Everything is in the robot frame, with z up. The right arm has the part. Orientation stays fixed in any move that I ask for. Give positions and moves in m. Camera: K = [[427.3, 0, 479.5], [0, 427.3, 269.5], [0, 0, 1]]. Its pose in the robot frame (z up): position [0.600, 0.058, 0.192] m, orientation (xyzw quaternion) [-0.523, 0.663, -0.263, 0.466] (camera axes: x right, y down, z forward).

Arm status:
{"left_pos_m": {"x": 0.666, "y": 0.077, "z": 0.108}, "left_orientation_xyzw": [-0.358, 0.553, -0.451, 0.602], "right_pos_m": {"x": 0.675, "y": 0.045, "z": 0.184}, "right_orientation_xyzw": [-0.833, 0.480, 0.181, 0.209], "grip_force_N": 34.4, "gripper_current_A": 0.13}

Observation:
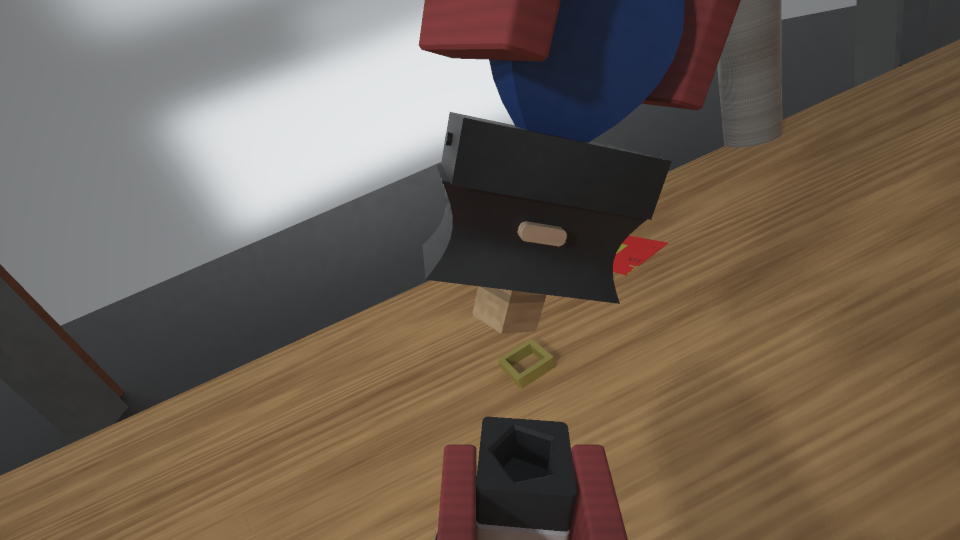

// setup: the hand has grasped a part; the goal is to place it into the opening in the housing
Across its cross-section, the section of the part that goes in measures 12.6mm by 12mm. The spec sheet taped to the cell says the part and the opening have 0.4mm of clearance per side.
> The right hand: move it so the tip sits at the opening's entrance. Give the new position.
{"x": 0.668, "y": 0.051, "z": 0.155}

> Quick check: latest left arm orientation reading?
[-0.358, 0.553, -0.451, 0.602]
